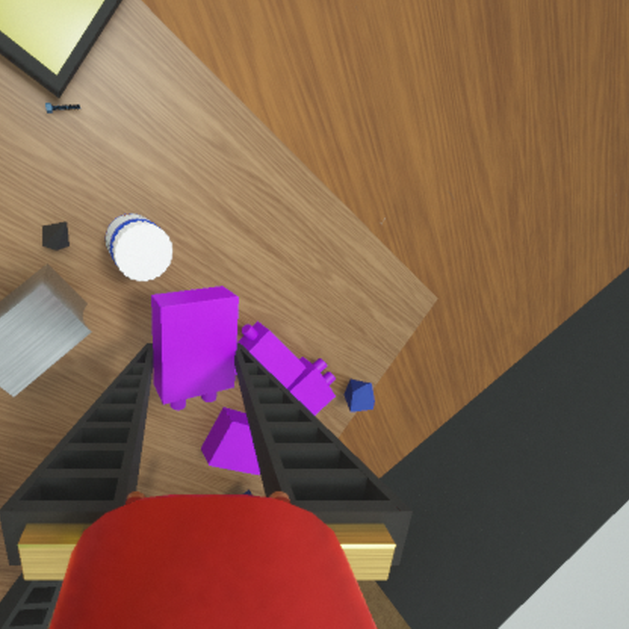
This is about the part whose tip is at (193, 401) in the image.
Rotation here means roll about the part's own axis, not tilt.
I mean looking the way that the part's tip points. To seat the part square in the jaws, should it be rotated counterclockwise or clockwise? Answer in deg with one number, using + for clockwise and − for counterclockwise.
+20
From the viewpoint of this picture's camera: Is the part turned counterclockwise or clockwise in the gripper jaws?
Counterclockwise
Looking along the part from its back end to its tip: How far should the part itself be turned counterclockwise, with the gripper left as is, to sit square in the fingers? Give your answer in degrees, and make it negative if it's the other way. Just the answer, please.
-20
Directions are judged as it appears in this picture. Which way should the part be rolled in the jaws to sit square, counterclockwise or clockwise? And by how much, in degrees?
Clockwise, 20 degrees
